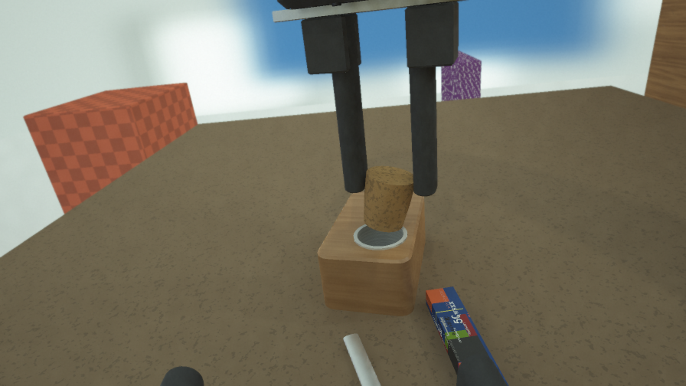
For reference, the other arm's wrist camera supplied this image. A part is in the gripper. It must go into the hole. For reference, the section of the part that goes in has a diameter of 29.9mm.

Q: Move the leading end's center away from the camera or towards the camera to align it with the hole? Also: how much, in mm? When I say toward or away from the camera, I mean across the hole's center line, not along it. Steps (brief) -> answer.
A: Leading end at [383, 222], hole at [380, 234]
Gap along the axis ≈ 4.8 mm
Pushed straight in, it lands at [383, 228]
Its miss has a component of 5.2 px away from the camera
Scale that way ≈ 0.76 px/mm
Offset = 5.2 / 0.76 = 6.8 mm
Final answer: 6.8 mm towards
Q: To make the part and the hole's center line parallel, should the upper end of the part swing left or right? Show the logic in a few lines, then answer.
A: Leading end at [383, 222]
30 mm back along its center line: [390, 180]
If it were straight, that would be at [380, 180]
The difference has a component of 10.2 px right
At about 1.59 px/mm, that's 10.2 / 1.59 = 6.4 mm
Its upper end leans asin(6.4 / 30) = 12° that way, so its leading end points left
Final answer: Left
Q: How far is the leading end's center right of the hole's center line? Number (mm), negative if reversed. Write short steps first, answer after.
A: Leading end at [383, 222], hole at [380, 234]
Gap along the axis ≈ 4.8 mm
Pushed straight in, it lands at [383, 228]
Its miss has a component of 3.8 px right
Scale that way ≈ 1.52 px/mm
Offset = 3.8 / 1.52 = 2.5 mm
Final answer: 2.5
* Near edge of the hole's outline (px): [381, 246]
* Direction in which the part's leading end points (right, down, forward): [-0.11, 0.91, 0.40]
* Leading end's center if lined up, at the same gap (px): [379, 227]
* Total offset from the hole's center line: 7.3 mm
